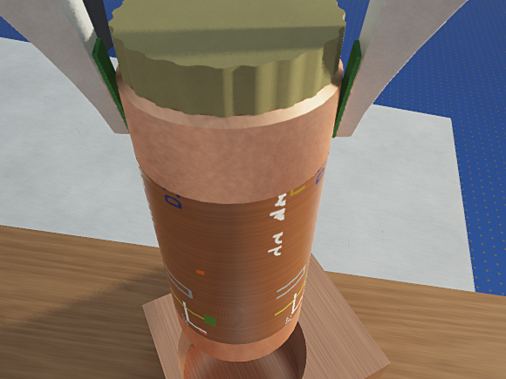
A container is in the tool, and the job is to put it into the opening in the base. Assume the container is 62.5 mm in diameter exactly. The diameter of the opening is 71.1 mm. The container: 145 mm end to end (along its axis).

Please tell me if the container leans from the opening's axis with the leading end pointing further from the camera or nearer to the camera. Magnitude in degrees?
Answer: 1° nearer
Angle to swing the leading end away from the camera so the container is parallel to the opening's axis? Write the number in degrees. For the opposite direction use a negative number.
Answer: 1
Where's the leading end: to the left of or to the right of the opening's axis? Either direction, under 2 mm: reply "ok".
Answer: left
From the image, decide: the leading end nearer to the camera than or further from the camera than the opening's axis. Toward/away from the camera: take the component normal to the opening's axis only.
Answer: further
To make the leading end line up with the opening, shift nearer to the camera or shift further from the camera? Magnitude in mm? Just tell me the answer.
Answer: 9.0 mm nearer
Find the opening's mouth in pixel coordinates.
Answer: (242, 346)
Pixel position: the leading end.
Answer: (238, 299)
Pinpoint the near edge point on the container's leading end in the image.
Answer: (236, 358)
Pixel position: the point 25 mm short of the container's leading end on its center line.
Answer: (237, 272)
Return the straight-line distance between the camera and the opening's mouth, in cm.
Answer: 23.8 cm
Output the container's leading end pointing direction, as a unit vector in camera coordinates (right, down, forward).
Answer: [0.01, 0.73, 0.68]
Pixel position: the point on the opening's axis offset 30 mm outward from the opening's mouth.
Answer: (243, 322)
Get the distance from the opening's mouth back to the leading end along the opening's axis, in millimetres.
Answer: 35.7
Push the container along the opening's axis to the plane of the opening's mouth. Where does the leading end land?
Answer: (237, 330)
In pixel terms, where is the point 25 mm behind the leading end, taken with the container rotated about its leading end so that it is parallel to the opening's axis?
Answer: (239, 273)
